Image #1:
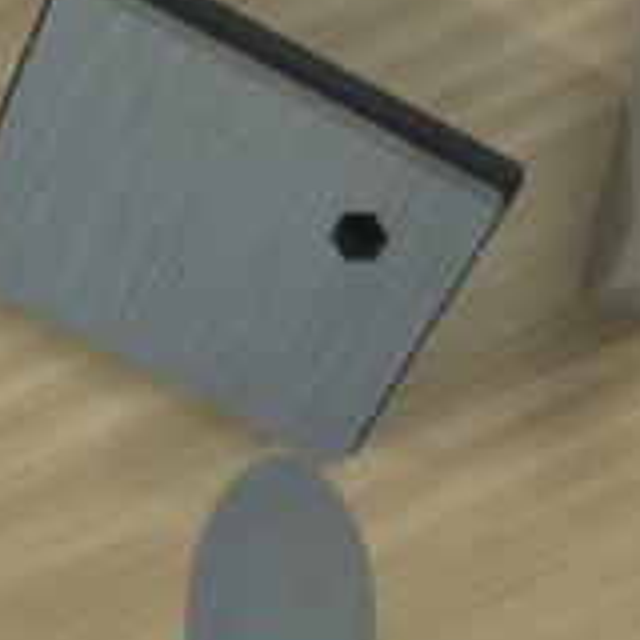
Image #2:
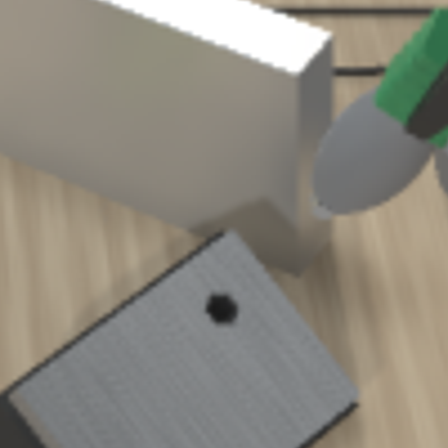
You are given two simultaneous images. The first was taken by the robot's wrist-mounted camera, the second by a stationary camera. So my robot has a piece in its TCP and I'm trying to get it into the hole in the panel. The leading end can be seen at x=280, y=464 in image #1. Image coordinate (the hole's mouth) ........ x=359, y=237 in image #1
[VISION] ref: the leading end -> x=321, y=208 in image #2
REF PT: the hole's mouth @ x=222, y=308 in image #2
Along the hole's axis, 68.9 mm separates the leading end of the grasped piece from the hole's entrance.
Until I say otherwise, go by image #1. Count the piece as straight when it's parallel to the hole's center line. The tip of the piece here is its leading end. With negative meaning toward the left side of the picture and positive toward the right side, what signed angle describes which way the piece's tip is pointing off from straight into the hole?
-9°
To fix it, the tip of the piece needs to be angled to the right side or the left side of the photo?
It needs to be angled to the right side.
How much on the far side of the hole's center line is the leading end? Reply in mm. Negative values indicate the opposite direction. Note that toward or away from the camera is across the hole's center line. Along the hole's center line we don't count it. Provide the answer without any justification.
-1.9
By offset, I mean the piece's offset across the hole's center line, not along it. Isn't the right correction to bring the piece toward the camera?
No
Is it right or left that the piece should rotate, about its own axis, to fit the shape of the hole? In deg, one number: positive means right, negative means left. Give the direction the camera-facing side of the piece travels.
+22
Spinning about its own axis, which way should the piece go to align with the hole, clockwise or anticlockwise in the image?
It should go clockwise.
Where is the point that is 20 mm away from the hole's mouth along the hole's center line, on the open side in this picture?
x=341, y=296
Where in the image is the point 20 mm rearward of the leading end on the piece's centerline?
x=280, y=563
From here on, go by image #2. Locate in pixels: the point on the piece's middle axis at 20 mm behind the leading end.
x=360, y=165
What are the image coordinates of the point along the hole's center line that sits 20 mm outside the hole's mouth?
x=251, y=282
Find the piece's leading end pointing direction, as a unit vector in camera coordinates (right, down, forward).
[-0.47, 0.55, 0.69]
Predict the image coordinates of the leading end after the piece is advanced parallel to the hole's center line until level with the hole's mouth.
x=213, y=307
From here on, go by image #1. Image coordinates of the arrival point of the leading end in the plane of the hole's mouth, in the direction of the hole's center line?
x=354, y=223
